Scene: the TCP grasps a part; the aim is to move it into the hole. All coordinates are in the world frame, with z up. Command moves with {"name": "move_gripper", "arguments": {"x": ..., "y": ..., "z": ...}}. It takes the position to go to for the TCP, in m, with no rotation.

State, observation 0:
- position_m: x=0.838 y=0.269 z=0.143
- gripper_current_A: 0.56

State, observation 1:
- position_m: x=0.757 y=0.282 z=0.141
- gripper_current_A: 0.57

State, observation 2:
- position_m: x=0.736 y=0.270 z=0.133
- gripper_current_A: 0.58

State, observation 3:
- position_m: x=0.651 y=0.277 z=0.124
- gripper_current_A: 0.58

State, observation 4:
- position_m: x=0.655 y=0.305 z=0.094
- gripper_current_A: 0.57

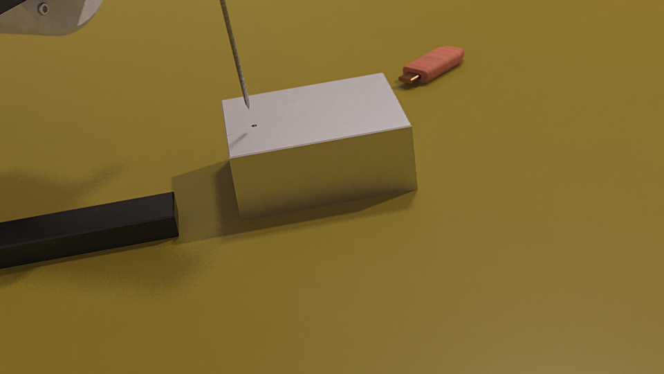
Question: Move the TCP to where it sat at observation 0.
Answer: {"name": "move_gripper", "arguments": {"x": 0.838, "y": 0.269, "z": 0.143}}

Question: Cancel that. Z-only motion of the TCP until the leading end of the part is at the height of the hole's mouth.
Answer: {"name": "move_gripper", "arguments": {"x": 0.655, "y": 0.305, "z": 0.086}}

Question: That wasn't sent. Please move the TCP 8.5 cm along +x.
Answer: {"name": "move_gripper", "arguments": {"x": 0.740, "y": 0.305, "z": 0.094}}
